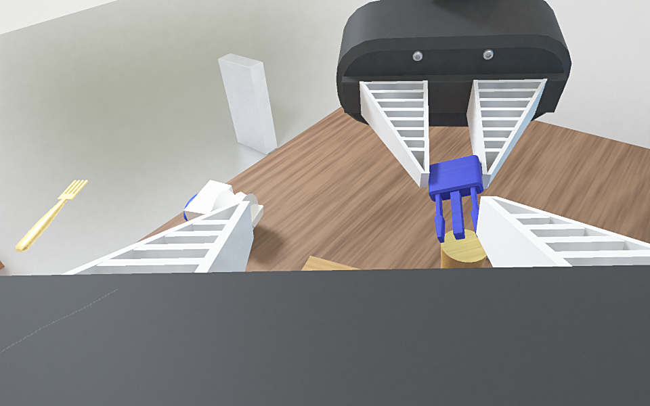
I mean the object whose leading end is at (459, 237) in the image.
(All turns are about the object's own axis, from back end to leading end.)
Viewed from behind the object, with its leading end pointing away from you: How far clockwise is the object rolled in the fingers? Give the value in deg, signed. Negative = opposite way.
+21
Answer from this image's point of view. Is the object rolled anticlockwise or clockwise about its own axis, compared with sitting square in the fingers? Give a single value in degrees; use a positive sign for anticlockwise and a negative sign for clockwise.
+21
